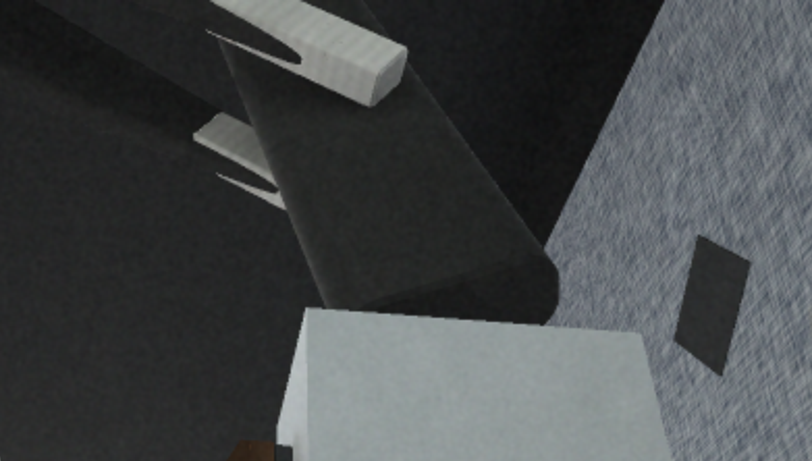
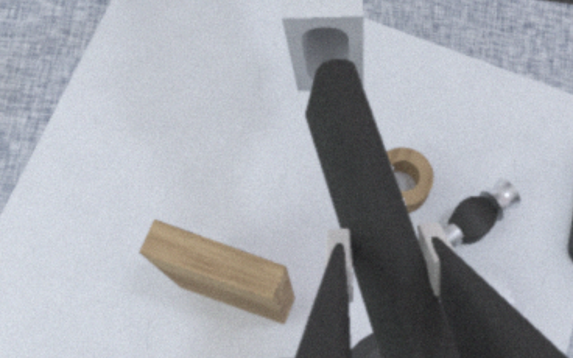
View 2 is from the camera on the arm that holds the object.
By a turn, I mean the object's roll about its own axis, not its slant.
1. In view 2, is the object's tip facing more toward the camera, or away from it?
away

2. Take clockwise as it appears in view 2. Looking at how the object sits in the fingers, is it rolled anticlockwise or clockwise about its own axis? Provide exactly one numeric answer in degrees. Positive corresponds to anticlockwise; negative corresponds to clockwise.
-17
